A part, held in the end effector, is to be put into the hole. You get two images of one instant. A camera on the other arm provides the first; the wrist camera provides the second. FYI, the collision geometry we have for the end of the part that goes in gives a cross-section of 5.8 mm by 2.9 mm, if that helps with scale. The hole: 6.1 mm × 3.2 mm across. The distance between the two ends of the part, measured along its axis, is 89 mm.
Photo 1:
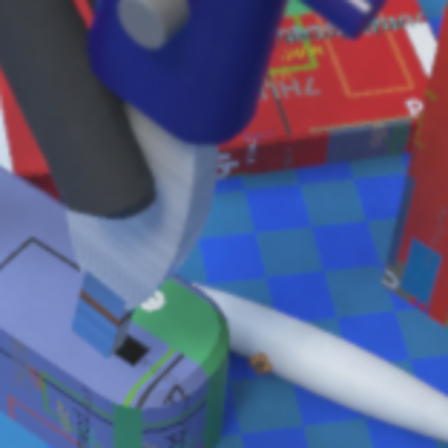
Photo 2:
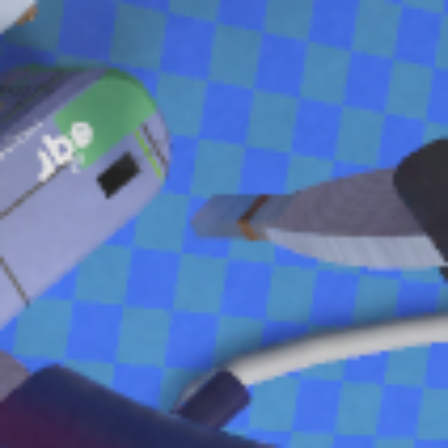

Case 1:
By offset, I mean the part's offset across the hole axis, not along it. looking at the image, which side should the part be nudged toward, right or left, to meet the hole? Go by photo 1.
right
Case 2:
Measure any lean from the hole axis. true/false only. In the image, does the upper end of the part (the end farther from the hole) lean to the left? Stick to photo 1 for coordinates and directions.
false
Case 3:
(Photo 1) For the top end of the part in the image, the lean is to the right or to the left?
right
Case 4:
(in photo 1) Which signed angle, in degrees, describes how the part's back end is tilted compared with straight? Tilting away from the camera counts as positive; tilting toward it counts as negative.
-10.3°
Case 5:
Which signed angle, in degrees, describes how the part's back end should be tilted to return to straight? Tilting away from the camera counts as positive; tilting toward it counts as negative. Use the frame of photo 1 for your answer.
+10.3°
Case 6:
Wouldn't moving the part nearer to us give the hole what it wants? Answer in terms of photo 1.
No
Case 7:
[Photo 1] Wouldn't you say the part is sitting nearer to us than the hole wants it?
Yes
